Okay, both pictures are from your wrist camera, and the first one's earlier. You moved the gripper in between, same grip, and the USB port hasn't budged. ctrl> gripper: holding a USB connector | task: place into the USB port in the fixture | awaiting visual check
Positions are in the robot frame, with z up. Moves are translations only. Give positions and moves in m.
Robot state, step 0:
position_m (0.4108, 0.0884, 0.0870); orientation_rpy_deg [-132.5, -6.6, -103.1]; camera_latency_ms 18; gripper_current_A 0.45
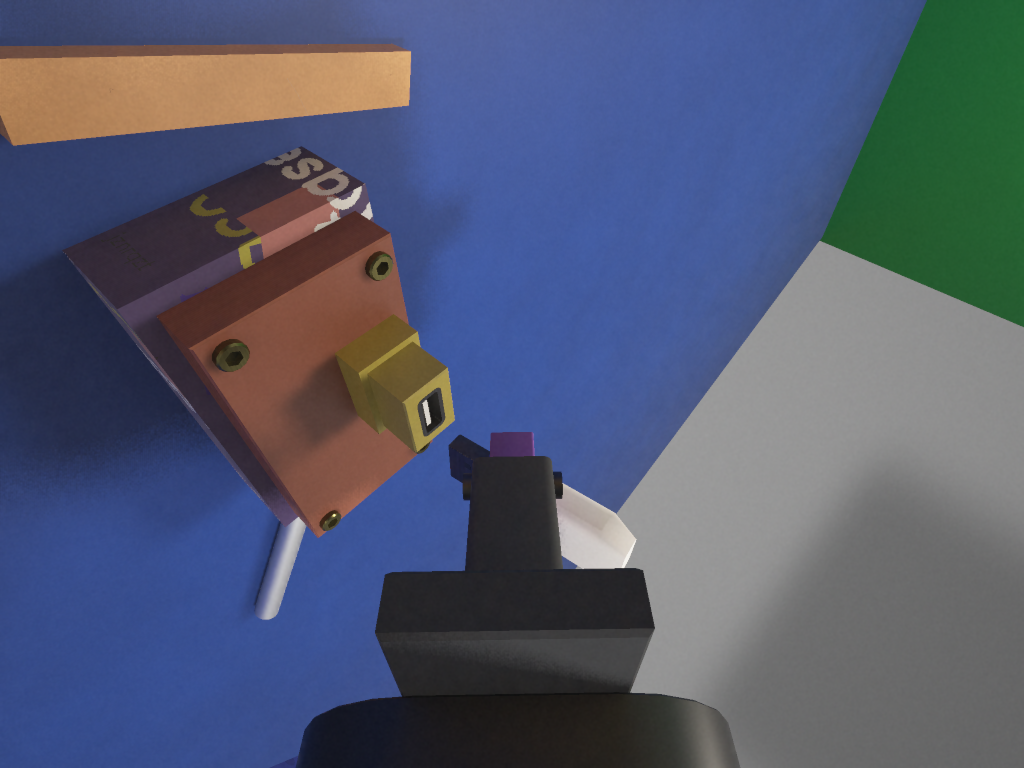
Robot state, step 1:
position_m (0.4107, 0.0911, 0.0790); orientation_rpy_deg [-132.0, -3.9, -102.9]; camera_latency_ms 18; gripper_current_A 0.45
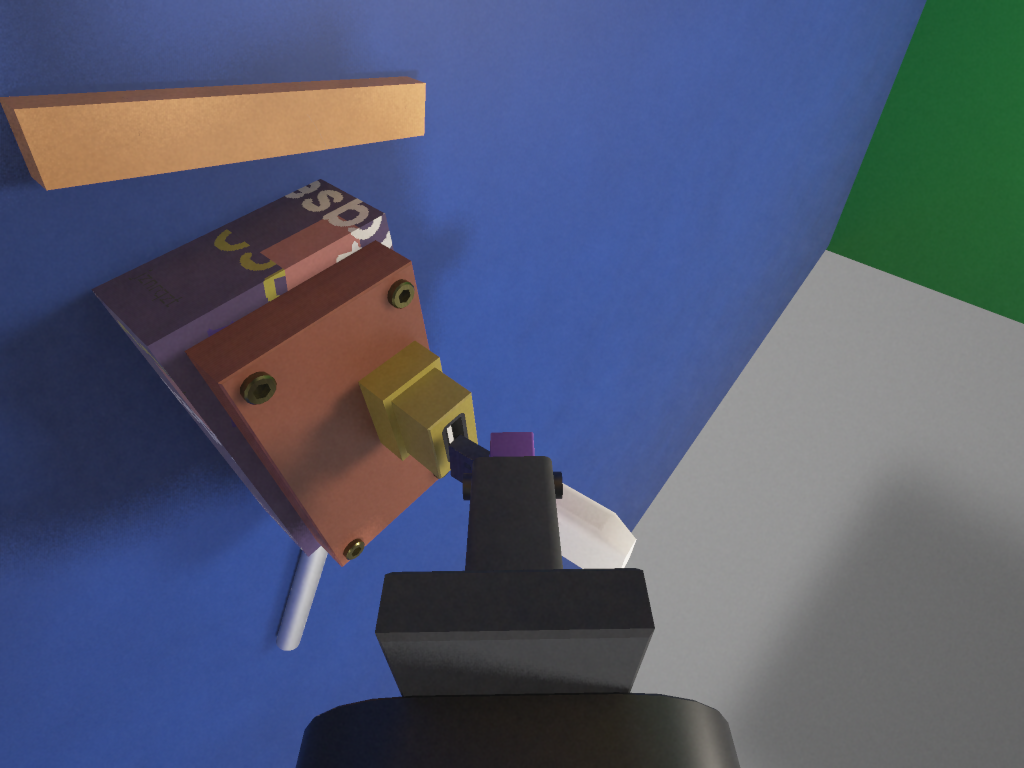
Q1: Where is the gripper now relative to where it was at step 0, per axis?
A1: (-0.0001, 0.0027, -0.0080)

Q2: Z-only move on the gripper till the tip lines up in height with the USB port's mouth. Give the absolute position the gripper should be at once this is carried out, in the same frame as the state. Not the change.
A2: (0.4107, 0.0911, 0.0755)

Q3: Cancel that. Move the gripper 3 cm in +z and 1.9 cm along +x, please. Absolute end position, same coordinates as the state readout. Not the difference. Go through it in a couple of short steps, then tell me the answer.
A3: Now at (0.4107, 0.0911, 0.0790)
Move by (0.0190, 0.0000, 0.0300)
x: 0.4107 + 0.0190 = 0.4297
y: 0.0911 + 0.0000 = 0.0911
z: 0.0790 + 0.0300 = 0.1090
Answer: (0.4297, 0.0911, 0.1090)
